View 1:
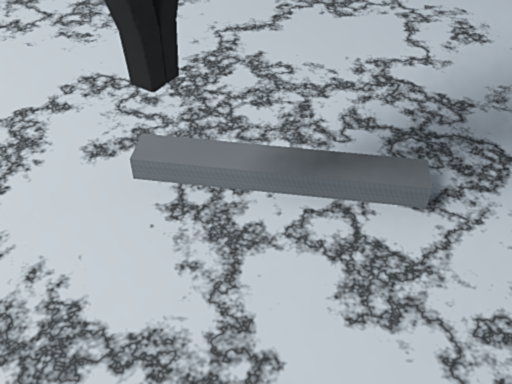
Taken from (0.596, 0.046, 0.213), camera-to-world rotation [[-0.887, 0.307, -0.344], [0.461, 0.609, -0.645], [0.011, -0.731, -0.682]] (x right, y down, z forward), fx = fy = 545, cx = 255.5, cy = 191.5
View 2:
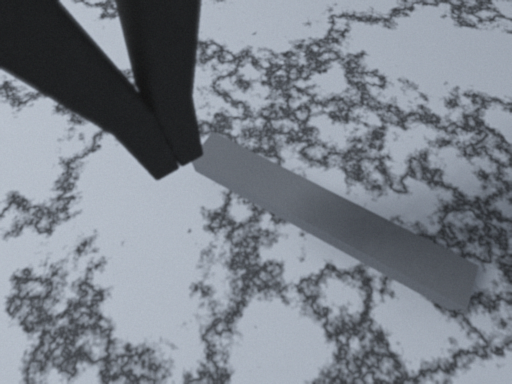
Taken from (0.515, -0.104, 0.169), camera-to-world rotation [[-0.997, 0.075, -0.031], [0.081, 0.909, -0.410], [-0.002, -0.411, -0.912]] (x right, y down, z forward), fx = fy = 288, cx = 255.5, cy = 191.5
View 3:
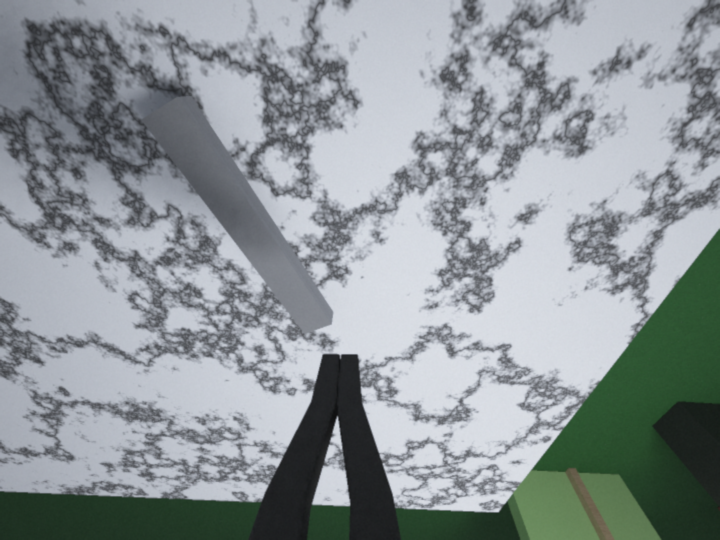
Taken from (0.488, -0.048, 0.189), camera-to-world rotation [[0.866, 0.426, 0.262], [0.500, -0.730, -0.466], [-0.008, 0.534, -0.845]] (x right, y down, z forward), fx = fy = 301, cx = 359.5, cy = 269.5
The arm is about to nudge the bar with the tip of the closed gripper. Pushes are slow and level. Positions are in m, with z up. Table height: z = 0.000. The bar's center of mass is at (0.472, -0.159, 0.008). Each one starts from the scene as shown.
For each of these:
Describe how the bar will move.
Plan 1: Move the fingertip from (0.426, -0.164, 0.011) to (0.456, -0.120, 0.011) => It slides, and turns clockwise by about 30° (seen from above).
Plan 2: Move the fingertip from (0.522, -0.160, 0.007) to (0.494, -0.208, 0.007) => It slides, and turns clockwise by about 30° (seen from above).
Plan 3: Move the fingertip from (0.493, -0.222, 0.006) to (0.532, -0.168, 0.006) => It slides, and turns counterclockwise by about 30° (seen from above).
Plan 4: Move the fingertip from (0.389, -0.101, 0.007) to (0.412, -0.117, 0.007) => It slides along with almost no turn.
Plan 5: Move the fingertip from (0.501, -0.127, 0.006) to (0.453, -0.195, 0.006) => It slides, and turns clockwise by about 25° (seen from above).
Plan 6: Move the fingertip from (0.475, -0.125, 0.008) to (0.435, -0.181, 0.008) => It slides, and turns counterclockwise by about 40° (seen from above).
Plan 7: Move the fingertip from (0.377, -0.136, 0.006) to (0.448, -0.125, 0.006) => It slides, and turns clockwise by about 25° (seen from above).
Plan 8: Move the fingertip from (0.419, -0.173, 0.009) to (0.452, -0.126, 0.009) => It slides, and turns clockwise by about 25° (seen from above).
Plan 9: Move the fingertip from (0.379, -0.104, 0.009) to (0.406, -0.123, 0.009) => It slides along with almost no turn.
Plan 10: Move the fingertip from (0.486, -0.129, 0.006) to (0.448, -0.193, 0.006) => It slides, and turns counterclockwise by about 40° (seen from above).
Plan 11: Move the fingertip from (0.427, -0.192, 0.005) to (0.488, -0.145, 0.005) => It slides, and turns clockwise by about 25° (seen from above).
